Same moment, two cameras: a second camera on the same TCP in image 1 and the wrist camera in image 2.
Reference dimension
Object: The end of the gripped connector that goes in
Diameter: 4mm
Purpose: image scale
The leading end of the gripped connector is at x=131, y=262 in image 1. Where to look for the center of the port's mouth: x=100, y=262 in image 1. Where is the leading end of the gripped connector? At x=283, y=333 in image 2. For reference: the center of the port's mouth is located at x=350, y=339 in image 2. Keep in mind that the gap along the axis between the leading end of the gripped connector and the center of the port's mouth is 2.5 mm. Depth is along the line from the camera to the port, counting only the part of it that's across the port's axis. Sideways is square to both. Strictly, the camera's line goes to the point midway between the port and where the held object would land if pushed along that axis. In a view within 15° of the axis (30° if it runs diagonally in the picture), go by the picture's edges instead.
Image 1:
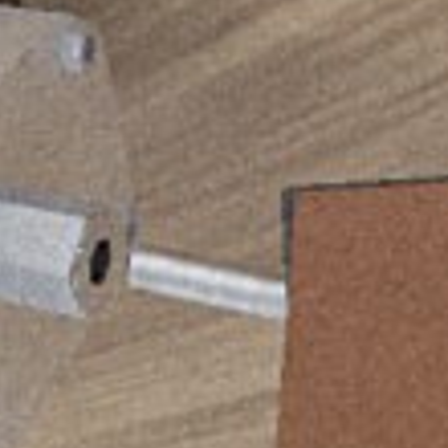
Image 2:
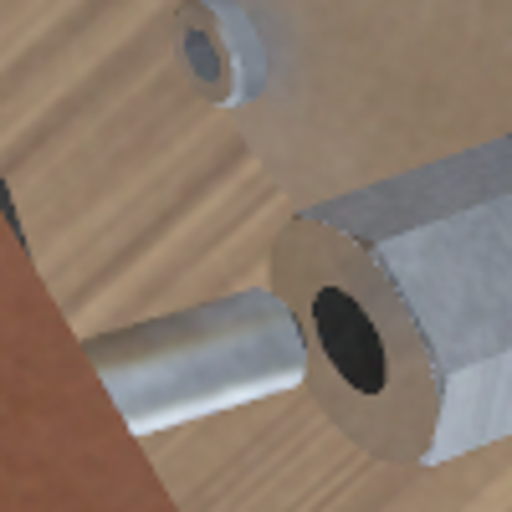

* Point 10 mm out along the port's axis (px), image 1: x=206, y=282
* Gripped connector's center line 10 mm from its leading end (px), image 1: x=239, y=287
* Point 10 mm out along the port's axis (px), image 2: x=141, y=419
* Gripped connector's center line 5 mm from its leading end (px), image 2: x=179, y=365
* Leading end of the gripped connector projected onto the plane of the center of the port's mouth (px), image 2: x=335, y=314
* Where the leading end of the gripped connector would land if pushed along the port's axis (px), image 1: x=105, y=257
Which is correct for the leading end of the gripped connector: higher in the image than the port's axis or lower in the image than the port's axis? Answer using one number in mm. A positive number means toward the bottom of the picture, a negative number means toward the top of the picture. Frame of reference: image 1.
-0.5
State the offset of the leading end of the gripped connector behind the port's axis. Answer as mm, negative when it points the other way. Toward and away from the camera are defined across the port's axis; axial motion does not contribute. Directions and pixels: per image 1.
1.0
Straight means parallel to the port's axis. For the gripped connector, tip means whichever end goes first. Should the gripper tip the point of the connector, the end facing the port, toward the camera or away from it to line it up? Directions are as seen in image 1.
Away from it
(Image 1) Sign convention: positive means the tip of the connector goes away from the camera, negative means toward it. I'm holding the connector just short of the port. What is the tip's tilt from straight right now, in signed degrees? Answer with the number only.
-3
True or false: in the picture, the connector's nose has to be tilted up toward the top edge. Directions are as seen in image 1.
False
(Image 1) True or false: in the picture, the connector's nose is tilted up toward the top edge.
True
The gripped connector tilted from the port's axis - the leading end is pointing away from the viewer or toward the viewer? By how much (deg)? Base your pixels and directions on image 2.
Away, 3°
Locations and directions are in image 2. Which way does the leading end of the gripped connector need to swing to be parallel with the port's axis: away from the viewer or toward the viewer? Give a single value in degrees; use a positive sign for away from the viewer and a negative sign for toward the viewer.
-3
